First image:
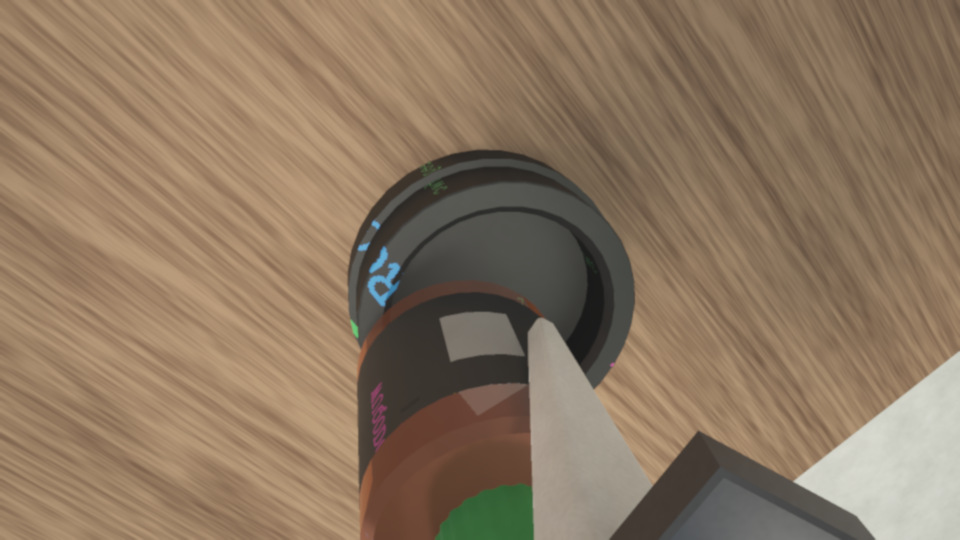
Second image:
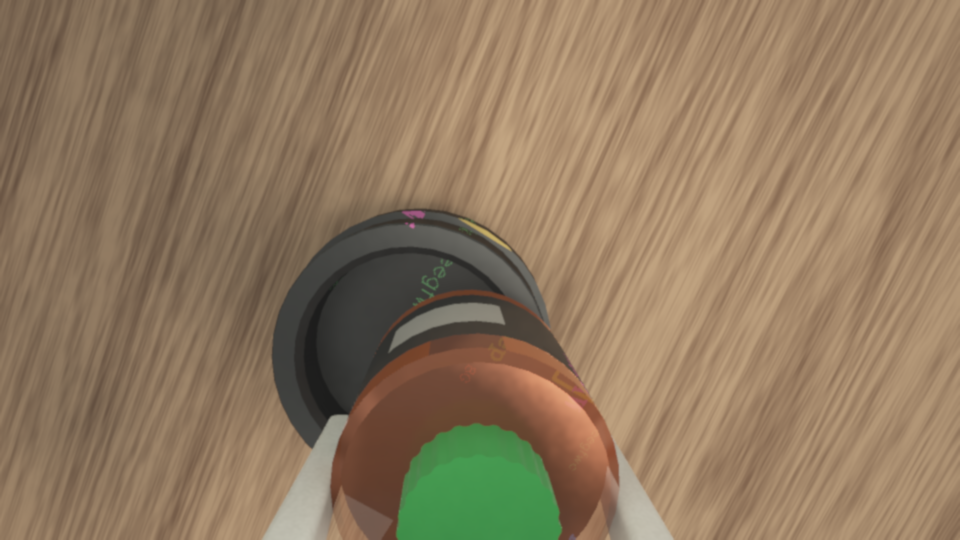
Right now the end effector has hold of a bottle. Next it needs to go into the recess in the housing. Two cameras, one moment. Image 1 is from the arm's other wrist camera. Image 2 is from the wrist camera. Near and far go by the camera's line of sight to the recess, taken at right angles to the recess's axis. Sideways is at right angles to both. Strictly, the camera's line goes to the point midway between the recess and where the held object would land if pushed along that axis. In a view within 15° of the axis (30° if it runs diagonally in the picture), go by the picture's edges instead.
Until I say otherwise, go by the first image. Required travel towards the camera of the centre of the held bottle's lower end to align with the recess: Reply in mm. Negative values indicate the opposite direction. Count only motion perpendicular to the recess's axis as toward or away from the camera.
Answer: 6.5
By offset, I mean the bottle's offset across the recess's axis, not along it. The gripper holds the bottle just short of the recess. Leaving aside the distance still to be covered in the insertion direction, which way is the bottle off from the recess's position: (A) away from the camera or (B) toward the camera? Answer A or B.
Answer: A
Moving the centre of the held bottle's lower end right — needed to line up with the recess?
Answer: Yes
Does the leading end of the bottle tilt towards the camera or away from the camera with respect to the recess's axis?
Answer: Towards
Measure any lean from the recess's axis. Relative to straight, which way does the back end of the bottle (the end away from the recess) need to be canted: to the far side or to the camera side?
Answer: Camera side
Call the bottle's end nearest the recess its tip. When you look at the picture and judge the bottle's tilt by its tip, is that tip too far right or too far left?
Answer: The tip is too far right.
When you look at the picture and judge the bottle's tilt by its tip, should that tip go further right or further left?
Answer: The tip should go further left.
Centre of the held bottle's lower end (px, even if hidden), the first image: (457, 366)
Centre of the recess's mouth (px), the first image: (502, 320)
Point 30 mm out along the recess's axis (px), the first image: (535, 383)
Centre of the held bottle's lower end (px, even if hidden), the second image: (469, 384)
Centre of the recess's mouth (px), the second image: (410, 362)
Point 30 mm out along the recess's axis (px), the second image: (394, 404)
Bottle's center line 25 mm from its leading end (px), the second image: (471, 422)
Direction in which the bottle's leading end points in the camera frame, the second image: [-0.04, -0.16, 0.99]
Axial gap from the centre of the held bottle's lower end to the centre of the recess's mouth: 1.3 mm
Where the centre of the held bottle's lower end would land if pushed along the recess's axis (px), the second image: (469, 383)
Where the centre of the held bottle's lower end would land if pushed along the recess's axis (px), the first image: (457, 363)
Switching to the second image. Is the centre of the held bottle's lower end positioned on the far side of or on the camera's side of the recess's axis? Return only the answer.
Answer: Far side
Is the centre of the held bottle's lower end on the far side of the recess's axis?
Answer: Yes
